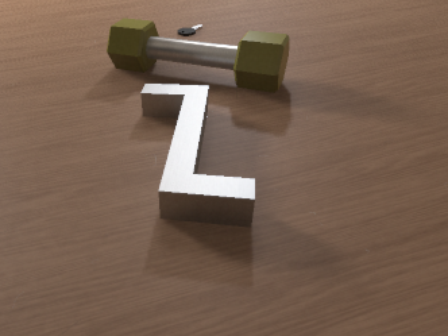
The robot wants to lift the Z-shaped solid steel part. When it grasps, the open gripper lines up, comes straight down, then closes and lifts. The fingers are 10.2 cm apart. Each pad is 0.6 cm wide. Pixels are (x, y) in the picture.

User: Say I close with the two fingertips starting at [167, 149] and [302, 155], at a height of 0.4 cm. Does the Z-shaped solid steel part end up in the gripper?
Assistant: Yes
